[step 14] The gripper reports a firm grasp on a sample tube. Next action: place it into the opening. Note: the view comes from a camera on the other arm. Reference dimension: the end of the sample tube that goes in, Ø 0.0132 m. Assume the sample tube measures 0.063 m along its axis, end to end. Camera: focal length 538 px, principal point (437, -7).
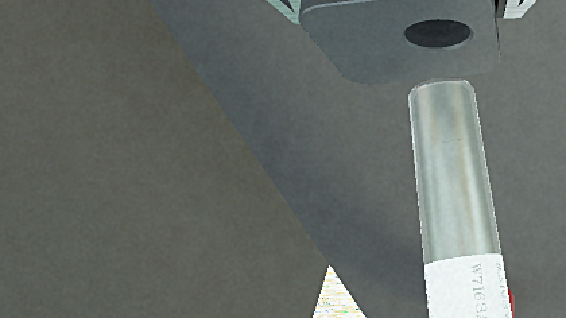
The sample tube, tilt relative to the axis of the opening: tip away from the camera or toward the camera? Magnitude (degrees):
1° away

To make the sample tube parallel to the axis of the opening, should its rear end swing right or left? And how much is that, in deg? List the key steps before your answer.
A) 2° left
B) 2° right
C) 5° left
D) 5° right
Tip at (440, 89)
30 mm back along its center line: (462, 253)
If it were straight, that would be at (447, 255)
The difference has a component of 14.7 px right
At about 5.85 px/mm, that's 14.7 / 5.85 = 2.5 mm
Its rear end leans asin(2.5 / 30) = 5° that way, so its tip points left
Answer: C

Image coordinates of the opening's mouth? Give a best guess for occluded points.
(437, 36)

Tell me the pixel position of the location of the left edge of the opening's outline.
(404, 37)

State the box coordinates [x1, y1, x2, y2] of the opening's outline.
[404, 20, 470, 50]

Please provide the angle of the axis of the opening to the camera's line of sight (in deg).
64

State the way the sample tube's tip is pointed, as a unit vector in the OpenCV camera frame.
[-0.12, -0.84, 0.53]

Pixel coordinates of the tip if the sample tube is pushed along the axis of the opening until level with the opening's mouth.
(438, 36)
